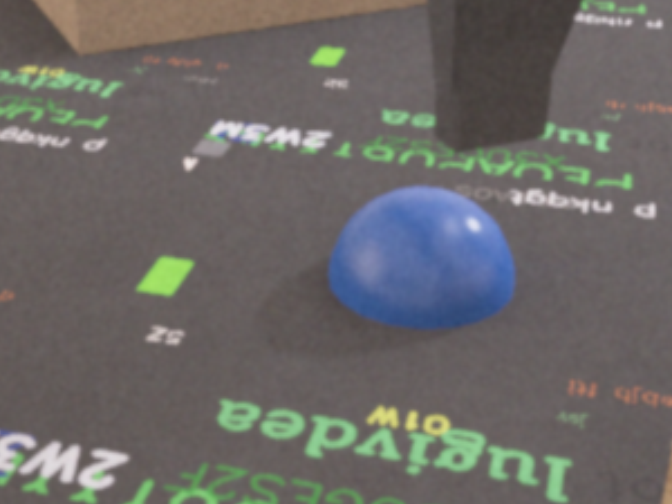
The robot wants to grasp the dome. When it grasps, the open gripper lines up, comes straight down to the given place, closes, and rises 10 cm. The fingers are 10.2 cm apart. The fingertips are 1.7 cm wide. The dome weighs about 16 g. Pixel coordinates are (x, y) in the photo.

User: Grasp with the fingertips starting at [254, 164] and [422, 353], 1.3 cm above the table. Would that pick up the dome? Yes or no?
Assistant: No
